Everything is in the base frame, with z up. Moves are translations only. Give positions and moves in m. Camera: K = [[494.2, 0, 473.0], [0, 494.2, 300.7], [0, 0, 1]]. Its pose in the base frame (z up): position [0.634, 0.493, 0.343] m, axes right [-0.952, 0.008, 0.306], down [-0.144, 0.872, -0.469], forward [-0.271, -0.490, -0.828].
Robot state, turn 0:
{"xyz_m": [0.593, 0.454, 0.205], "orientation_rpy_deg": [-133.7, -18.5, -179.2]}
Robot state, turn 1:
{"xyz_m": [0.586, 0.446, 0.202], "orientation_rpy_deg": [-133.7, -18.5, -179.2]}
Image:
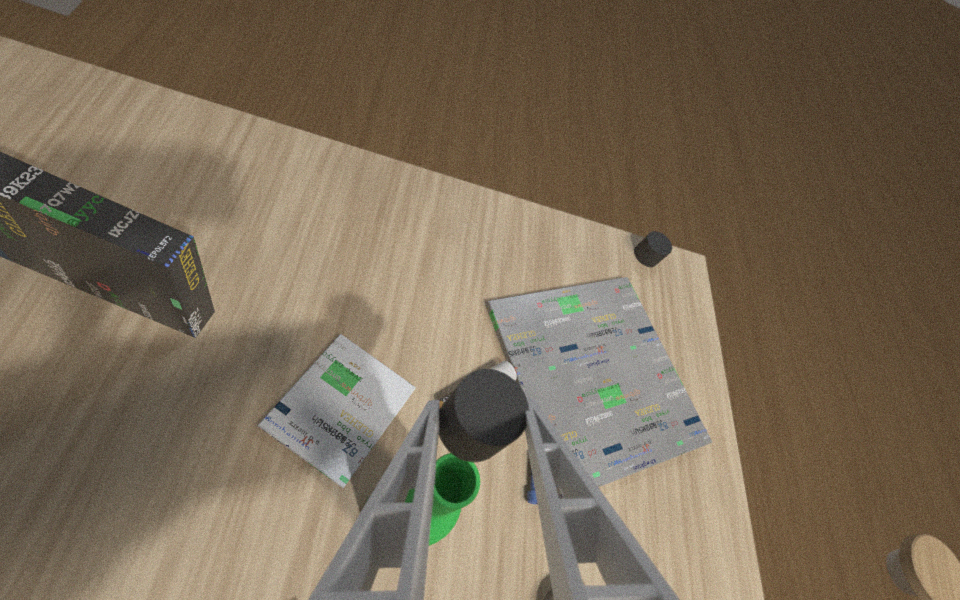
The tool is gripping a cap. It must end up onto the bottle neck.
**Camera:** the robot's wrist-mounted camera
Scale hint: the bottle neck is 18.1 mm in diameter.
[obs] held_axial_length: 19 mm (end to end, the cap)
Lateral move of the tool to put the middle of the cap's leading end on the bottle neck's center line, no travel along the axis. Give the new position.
[0.585, 0.459, 0.202]
